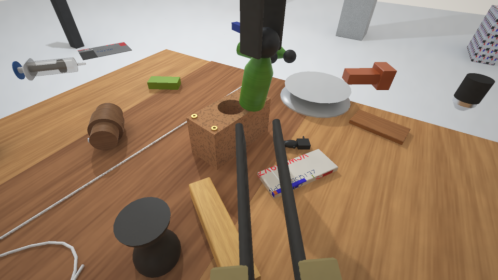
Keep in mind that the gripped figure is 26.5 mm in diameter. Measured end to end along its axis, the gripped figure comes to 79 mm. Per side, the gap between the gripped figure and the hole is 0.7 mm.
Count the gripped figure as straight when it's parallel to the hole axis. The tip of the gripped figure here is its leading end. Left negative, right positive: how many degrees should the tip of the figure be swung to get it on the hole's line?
7°
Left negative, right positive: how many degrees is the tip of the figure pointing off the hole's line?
-7°
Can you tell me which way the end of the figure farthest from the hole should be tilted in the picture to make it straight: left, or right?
Left
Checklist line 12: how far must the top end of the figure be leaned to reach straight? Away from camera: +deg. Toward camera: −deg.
13°
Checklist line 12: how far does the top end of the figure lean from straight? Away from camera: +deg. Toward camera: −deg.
-13°
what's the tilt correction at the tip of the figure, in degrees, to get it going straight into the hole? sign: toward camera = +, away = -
+13°
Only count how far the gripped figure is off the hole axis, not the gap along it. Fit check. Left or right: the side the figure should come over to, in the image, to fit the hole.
Left
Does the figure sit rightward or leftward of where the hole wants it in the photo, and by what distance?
Rightward, 21 mm
